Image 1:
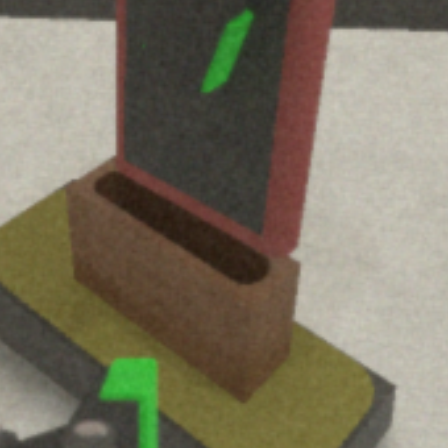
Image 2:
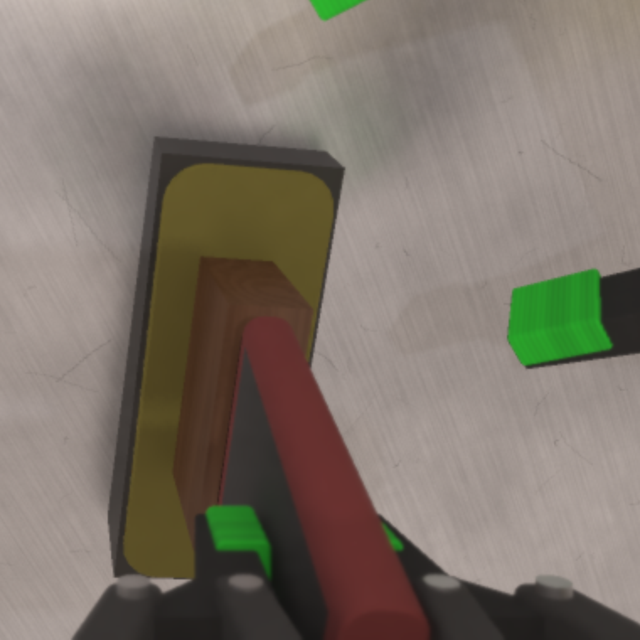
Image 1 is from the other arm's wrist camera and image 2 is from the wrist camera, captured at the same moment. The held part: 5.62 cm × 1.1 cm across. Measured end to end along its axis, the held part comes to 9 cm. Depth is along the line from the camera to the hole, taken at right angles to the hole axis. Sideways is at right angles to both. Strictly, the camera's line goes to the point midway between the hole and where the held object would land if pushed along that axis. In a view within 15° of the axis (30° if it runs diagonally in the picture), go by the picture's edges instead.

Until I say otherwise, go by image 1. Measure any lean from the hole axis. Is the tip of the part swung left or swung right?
It's swung left.
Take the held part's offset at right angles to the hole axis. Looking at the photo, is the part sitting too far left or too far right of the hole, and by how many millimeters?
Too far right, 6.3 mm
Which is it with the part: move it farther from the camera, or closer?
Move it farther from the camera, 1.9 mm.
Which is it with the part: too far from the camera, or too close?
Too close to the camera, 1.9 mm.
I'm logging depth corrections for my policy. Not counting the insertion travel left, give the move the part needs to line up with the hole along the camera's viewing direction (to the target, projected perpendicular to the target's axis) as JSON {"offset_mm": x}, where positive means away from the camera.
{"offset_mm": 1.9}
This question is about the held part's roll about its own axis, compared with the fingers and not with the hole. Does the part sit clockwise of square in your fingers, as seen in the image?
Yes
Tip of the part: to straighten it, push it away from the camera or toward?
Away
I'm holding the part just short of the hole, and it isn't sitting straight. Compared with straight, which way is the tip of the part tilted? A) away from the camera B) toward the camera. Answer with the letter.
B
